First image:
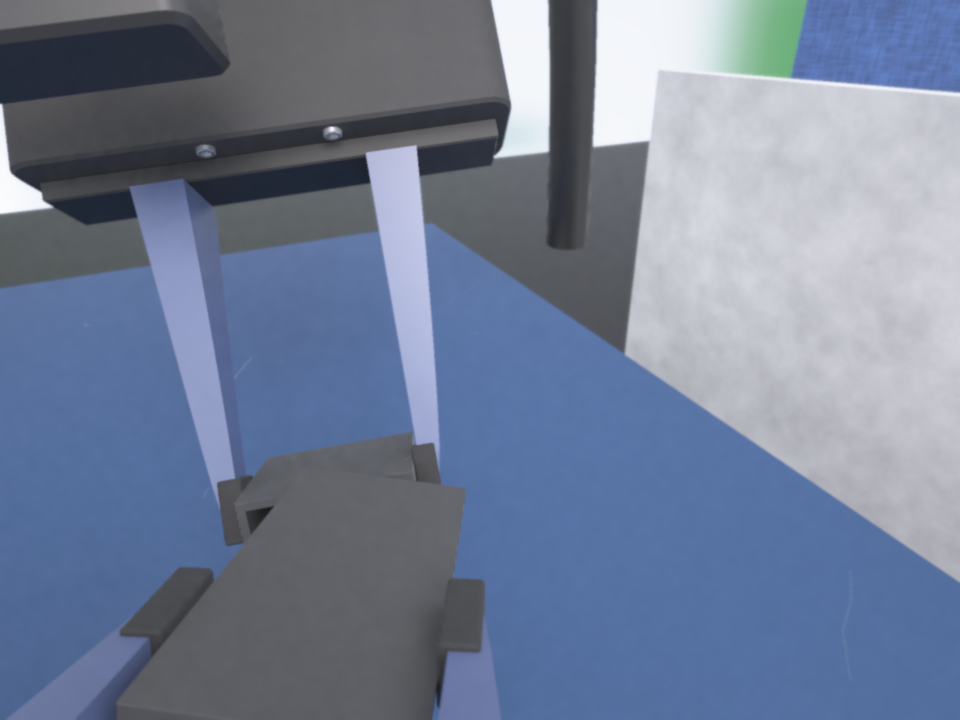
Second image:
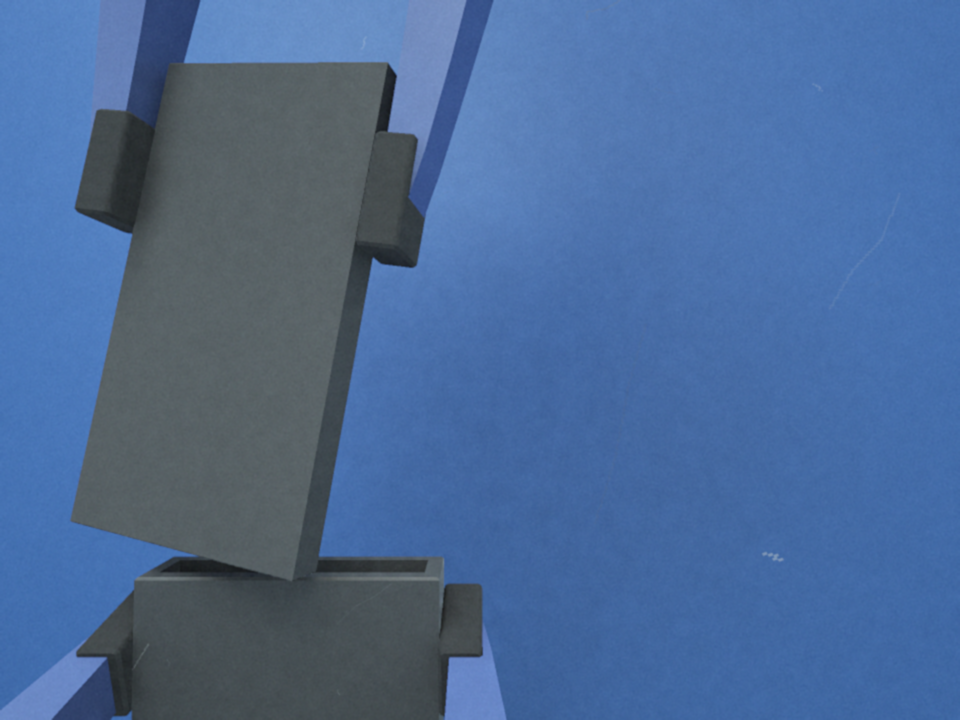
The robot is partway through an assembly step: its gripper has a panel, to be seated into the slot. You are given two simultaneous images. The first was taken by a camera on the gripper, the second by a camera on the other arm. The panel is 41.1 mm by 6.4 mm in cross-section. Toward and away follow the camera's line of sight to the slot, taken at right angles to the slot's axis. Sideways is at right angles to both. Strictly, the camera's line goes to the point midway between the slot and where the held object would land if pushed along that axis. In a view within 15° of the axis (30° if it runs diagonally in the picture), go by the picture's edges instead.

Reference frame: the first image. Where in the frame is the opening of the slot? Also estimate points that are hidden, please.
(328, 508)

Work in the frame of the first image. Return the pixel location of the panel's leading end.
(385, 488)

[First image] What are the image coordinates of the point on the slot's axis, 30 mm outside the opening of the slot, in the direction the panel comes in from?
(309, 563)

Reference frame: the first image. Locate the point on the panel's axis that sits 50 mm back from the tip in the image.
(329, 611)

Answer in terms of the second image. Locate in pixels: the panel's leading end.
(189, 546)

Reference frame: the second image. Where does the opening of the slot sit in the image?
(298, 566)

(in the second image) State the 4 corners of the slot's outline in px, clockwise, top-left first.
(158, 572), (180, 559), (428, 559), (424, 572)

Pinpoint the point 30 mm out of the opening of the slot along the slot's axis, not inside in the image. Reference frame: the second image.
(300, 380)

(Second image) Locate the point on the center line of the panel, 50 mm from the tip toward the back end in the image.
(251, 235)

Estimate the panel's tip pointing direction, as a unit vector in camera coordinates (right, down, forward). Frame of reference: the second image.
[-0.16, 0.98, -0.08]

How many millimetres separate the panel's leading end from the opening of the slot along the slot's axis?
4.2 mm

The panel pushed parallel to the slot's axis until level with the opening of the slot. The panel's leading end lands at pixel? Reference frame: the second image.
(188, 573)

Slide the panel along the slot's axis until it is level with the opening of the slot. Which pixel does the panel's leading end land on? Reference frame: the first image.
(385, 482)

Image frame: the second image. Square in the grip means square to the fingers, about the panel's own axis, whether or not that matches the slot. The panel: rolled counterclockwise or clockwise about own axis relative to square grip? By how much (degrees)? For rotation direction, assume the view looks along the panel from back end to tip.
Clockwise, 6 degrees

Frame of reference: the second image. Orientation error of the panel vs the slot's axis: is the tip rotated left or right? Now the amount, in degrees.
Left, 10 degrees

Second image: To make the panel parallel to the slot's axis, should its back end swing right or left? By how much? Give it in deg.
Left, 10 degrees

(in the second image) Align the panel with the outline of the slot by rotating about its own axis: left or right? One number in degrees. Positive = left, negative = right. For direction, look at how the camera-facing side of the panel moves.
-16
